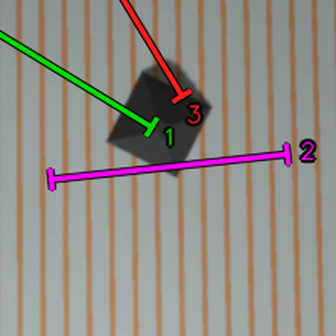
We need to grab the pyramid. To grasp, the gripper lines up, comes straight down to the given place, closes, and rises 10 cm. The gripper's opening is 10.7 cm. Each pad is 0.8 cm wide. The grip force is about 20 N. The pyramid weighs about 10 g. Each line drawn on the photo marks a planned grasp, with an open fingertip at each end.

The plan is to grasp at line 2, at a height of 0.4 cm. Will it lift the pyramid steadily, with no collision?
No.
